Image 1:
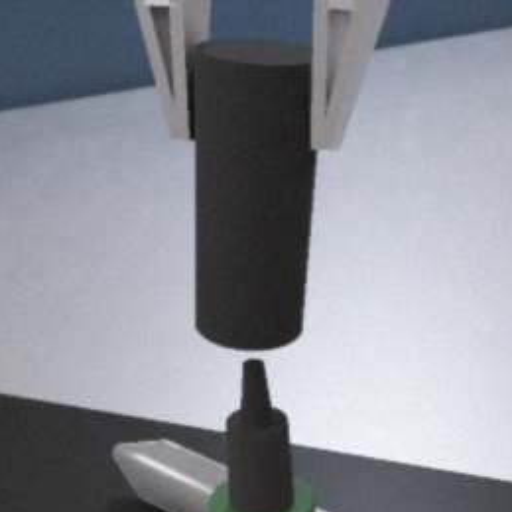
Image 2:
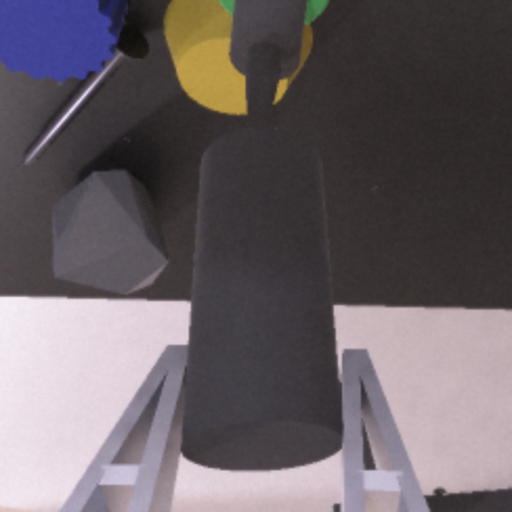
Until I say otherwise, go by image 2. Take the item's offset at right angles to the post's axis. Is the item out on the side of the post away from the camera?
Yes

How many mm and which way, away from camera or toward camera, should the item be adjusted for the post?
3 mm toward the camera.

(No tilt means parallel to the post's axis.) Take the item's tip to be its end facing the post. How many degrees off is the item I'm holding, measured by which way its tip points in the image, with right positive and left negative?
-5°

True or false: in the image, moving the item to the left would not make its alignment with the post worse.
True

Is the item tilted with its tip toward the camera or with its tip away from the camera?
It's tilted 3° with its tip away from the camera.

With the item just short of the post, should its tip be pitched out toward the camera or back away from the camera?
Out toward the camera
